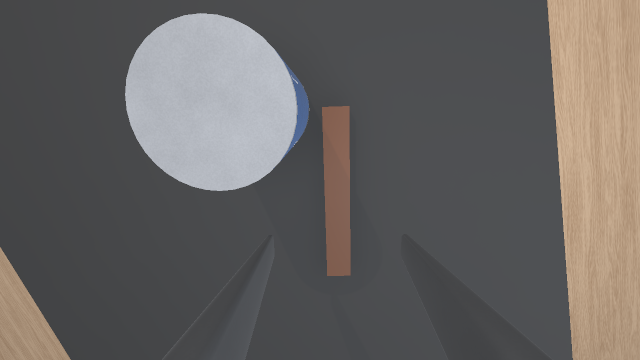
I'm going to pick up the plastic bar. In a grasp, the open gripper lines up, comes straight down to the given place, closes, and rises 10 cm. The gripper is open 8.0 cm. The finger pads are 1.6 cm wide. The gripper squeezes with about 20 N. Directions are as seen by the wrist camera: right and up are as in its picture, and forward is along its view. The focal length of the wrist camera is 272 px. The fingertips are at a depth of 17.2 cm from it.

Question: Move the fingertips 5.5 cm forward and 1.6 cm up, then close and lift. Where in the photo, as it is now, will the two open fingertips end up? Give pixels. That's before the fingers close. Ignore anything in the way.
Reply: (284, 210) and (380, 210)

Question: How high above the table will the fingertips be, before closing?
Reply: 1.7 cm

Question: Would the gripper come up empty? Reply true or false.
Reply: true

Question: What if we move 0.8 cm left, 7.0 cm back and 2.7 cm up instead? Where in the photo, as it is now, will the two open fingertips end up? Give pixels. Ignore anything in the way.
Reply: (220, 219) and (435, 218)

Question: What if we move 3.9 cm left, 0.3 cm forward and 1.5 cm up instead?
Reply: (213, 220) and (338, 219)

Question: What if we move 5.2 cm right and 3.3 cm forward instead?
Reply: (350, 235) and (457, 234)

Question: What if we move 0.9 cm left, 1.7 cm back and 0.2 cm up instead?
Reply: (253, 249) and (394, 249)
